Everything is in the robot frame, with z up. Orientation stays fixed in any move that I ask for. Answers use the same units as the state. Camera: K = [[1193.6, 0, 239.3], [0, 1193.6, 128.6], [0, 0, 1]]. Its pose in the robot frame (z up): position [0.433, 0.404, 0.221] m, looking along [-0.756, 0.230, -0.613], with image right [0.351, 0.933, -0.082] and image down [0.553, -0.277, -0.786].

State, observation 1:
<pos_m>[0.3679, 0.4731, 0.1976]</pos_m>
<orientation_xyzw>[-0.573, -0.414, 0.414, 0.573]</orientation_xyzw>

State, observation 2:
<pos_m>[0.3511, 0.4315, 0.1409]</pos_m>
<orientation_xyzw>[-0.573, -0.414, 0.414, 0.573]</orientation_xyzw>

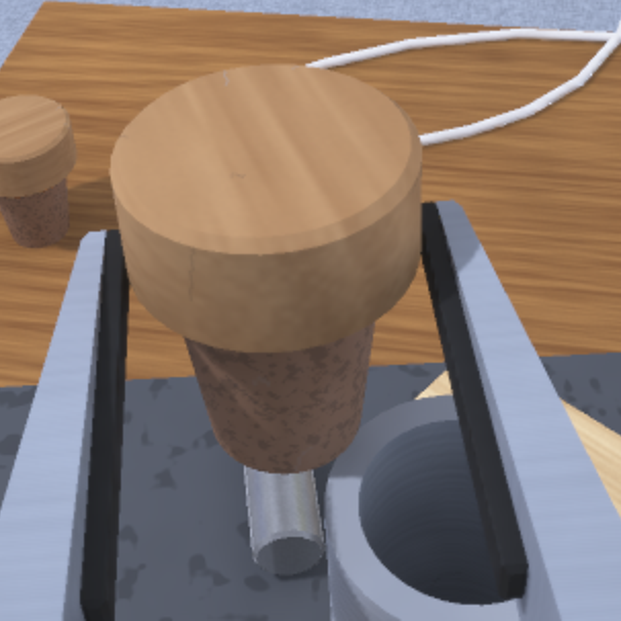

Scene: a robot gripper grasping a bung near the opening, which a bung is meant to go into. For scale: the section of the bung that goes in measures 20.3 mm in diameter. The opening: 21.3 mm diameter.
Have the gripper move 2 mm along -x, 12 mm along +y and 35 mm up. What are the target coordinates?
[0.3491, 0.4435, 0.1759]
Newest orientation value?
[-0.573, -0.414, 0.414, 0.573]
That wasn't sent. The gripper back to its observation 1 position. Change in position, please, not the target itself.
[0.0168, 0.0416, 0.0567]
